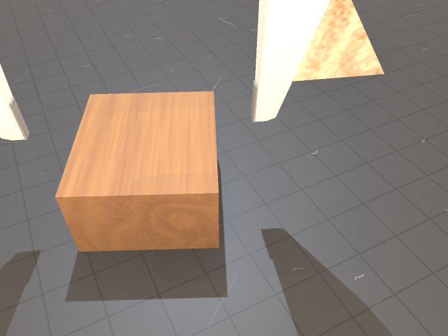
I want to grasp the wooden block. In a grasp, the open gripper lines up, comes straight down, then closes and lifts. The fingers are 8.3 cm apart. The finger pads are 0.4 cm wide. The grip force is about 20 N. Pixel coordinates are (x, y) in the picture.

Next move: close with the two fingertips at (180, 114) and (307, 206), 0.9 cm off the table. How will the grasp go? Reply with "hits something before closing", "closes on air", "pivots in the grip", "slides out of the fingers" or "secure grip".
slides out of the fingers
